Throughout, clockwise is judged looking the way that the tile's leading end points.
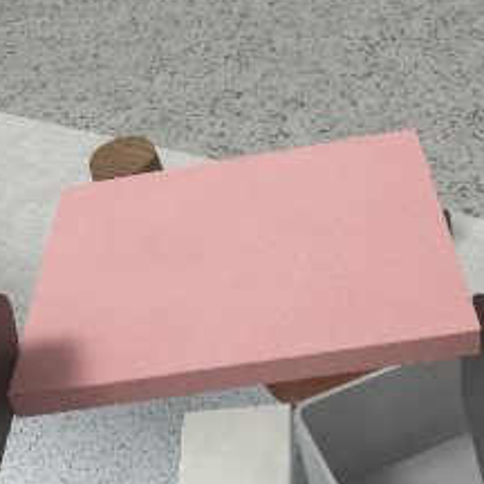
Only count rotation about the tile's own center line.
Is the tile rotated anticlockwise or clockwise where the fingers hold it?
Anticlockwise
